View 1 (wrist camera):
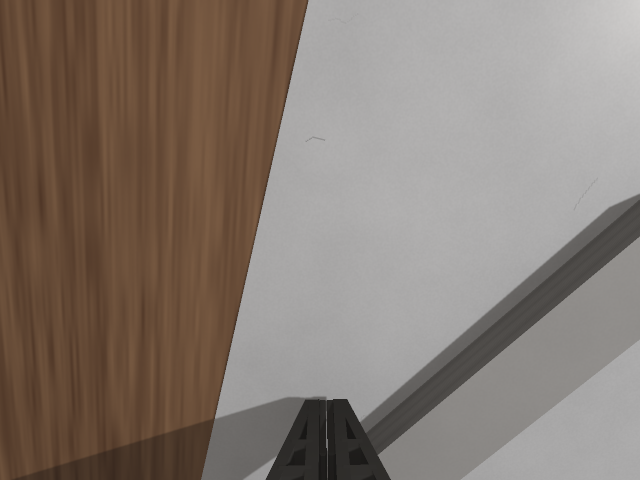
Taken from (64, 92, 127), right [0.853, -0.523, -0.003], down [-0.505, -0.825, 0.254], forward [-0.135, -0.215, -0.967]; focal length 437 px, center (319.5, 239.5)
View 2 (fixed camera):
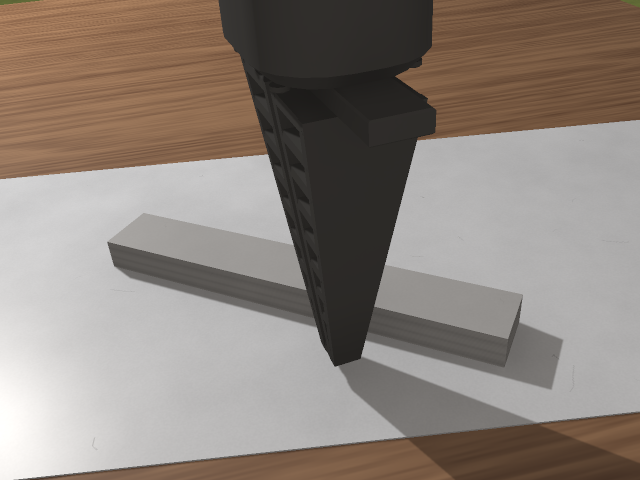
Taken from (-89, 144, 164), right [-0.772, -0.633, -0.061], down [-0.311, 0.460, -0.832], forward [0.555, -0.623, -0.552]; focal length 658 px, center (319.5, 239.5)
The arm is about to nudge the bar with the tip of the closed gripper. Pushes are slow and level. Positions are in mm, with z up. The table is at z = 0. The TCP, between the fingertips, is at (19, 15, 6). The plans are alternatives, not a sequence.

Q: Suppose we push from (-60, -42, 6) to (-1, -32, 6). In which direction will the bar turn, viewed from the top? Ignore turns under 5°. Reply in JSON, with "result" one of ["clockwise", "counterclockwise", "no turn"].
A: {"result": "no turn"}

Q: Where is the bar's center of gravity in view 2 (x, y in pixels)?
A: (297, 278)

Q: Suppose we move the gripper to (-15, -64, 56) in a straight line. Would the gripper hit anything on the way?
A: No.
